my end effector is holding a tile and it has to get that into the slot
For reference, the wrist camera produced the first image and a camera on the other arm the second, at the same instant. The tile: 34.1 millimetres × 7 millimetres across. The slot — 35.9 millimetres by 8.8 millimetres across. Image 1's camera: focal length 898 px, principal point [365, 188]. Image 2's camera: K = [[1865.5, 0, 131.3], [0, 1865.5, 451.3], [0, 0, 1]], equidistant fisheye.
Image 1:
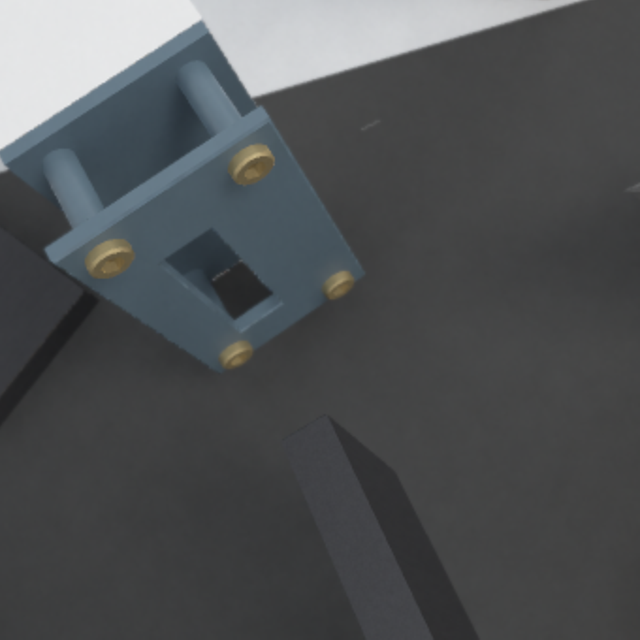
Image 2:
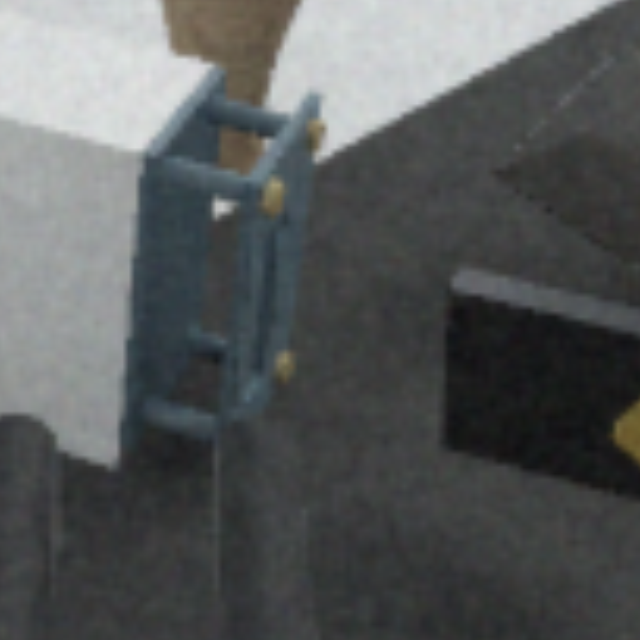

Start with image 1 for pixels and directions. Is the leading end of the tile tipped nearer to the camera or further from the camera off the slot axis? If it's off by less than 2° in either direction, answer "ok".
Further
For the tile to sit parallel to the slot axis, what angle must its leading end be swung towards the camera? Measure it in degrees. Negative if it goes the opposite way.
6.1
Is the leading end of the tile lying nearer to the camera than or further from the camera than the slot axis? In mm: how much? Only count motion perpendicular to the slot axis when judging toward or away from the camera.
Further, 0.4 mm
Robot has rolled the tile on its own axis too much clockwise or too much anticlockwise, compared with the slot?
anticlockwise
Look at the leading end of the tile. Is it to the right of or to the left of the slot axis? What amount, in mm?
Right, 1.8 mm
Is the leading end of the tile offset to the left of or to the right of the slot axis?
Right
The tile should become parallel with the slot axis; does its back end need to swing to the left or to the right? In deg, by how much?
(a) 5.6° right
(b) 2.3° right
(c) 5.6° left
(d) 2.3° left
a
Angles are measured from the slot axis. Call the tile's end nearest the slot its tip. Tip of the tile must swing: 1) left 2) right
1
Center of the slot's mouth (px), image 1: [227, 285]
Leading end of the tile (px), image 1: [343, 456]
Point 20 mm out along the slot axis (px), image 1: [287, 387]
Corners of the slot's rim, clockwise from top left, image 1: [159, 263], [211, 229], [282, 303], [241, 331]
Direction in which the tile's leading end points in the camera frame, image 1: [-0.43, -0.71, 0.56]
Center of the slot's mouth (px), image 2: [266, 308]
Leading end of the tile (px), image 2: [451, 359]
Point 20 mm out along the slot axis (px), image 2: [374, 340]
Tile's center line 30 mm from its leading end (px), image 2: [617, 401]
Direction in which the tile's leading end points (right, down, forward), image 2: [-0.89, -0.25, 0.39]
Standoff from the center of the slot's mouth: 33.5 mm
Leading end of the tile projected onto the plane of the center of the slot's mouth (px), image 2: [269, 305]
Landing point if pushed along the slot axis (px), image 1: [237, 281]
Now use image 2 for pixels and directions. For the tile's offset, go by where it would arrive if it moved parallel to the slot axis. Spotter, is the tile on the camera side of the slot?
No
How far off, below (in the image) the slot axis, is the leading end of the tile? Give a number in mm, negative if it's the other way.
-0.6
